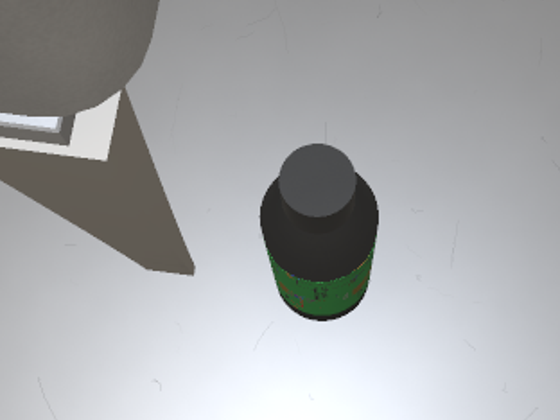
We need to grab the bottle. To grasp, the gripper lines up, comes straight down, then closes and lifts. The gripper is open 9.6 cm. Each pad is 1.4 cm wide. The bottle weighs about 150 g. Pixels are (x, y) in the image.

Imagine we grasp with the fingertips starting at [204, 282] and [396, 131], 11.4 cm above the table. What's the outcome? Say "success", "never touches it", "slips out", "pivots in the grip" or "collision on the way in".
success
